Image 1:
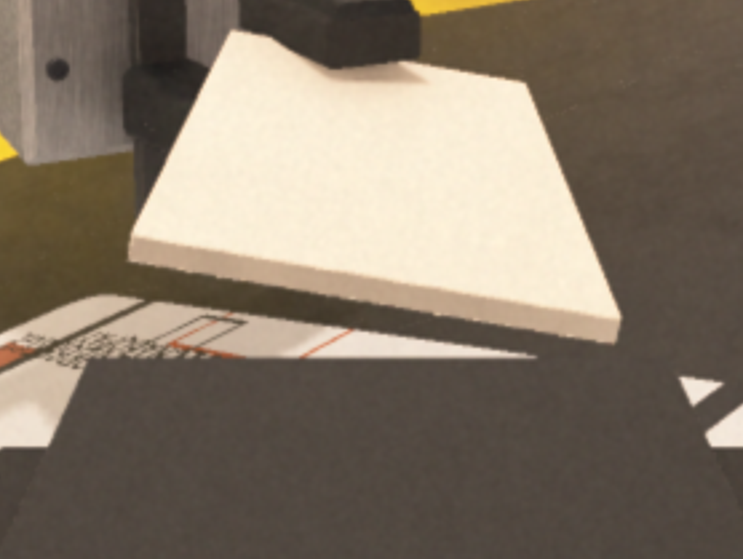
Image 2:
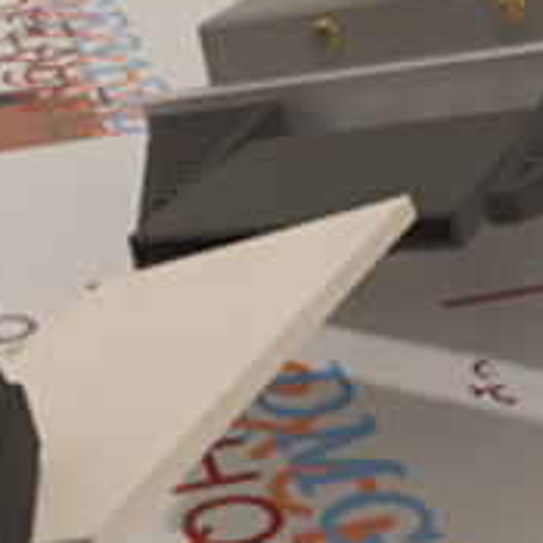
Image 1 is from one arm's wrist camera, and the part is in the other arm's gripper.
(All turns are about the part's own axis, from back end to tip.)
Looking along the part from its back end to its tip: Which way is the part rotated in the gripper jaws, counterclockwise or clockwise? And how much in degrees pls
10° counterclockwise
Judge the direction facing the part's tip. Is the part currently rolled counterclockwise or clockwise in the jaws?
clockwise
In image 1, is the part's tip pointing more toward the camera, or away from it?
toward
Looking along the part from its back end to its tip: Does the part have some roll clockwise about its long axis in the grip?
no
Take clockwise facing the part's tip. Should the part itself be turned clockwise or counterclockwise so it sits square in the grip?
counterclockwise
